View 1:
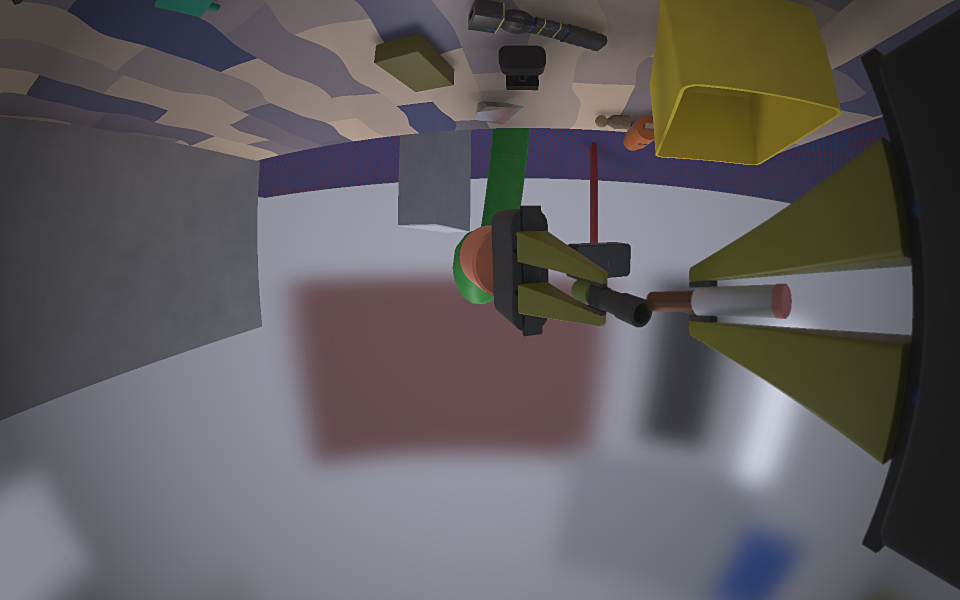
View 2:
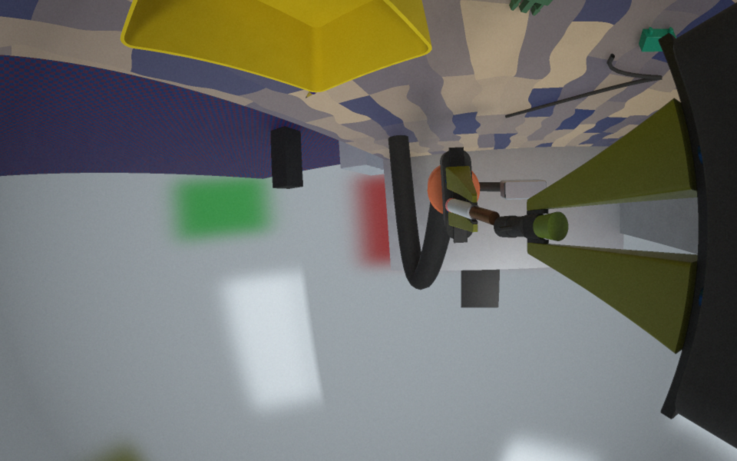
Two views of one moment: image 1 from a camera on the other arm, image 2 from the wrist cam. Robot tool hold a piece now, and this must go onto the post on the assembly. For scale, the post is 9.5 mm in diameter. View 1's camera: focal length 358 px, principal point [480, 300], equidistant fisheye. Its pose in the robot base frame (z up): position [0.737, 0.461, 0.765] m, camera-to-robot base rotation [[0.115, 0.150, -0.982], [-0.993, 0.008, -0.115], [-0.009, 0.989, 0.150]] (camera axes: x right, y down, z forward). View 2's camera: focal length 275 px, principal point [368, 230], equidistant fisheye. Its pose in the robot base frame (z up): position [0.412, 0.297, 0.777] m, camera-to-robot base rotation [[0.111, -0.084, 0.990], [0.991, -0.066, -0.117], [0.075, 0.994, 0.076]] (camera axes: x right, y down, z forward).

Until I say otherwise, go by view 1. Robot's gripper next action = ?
Swing the piece's back end 13° toward the bottom of the picture and 6° toward the viewer, pivoting on its leading end. Move the piece 5.9 mm toward the top of the picture and 4.9 mm away from the viewer. Then slide it straight on.

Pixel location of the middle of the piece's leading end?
[641, 313]

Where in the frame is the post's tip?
[652, 301]

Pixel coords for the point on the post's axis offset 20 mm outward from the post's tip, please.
[624, 301]

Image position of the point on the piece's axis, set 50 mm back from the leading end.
[589, 293]

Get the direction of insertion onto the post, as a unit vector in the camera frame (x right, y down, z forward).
[0.35, 0.00, -0.94]

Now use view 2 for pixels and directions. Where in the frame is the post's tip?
[494, 218]

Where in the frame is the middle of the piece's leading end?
[502, 226]

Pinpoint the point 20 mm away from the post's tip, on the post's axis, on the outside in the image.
[512, 224]

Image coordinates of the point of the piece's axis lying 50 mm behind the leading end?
[545, 226]

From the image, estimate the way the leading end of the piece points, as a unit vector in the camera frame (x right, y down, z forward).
[-0.01, -0.01, 1.00]

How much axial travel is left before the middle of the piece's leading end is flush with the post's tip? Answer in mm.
2.5 mm

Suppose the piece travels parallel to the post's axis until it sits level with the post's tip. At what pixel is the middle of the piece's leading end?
[500, 225]

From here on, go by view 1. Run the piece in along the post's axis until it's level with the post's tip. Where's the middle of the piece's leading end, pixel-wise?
[645, 313]

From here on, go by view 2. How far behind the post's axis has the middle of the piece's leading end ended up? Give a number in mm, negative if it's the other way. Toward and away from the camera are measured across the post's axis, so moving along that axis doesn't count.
6.8
